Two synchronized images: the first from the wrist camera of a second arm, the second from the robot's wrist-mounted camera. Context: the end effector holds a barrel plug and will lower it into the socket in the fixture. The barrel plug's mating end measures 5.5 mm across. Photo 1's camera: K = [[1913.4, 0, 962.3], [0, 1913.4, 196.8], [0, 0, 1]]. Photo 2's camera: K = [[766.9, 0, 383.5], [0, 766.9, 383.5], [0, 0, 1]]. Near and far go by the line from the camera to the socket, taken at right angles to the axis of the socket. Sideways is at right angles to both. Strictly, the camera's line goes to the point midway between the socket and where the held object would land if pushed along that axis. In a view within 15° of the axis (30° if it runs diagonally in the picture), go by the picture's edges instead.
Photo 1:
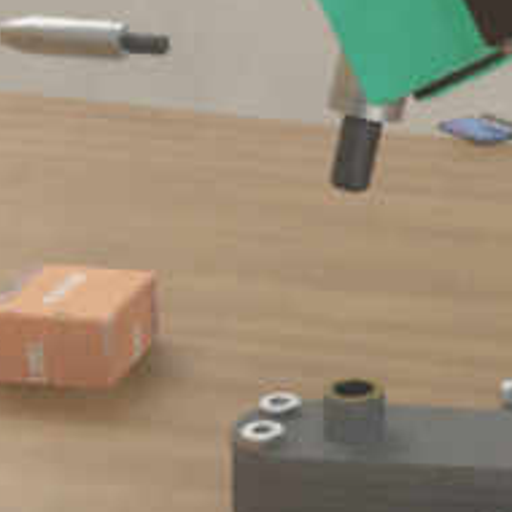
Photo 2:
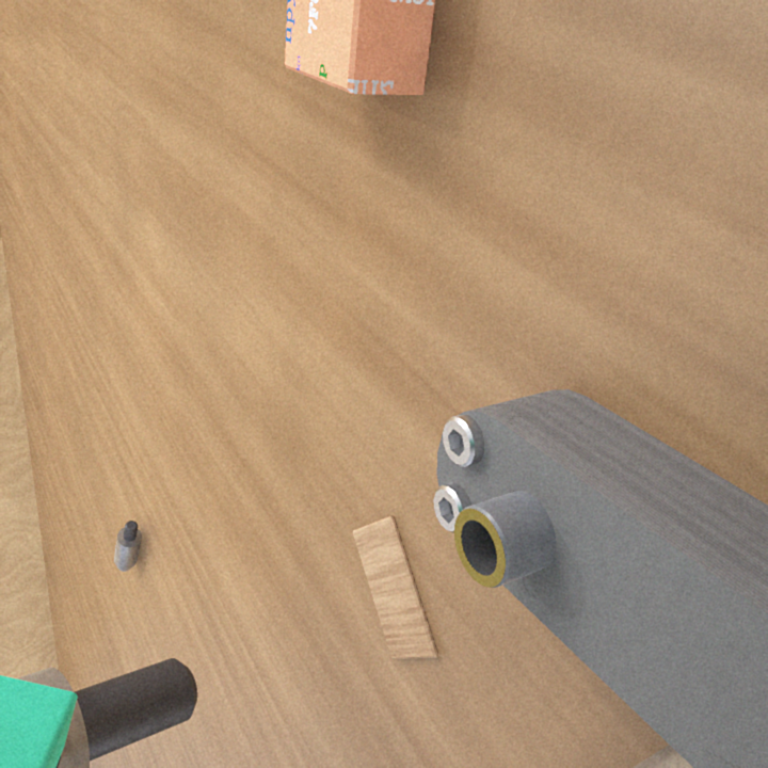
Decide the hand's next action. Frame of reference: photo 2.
Tilt the barrel plug's tail end 14.6 degrees further from the camera, pivoting on its tip. Shift the barrel plug 2.6 mm toward the top of the picture and 2.9 mm nearer to the camera. Then guide it straight in.
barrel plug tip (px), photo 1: (348, 189)
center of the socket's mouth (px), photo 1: (353, 389)
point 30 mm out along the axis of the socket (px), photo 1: (353, 198)
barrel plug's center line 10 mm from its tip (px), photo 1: (362, 120)
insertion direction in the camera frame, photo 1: [-0.10, 0.95, 0.31]
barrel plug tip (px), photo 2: (186, 686)
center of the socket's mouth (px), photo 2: (478, 547)
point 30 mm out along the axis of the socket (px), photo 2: (214, 643)
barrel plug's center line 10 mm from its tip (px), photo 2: (74, 728)
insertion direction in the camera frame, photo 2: [0.85, -0.18, 0.50]
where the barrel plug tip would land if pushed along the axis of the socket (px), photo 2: (474, 575)
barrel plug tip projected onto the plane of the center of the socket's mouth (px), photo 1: (348, 400)
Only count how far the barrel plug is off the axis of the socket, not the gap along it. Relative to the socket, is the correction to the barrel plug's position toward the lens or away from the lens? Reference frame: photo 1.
Away from the lens
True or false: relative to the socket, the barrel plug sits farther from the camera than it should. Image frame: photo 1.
False
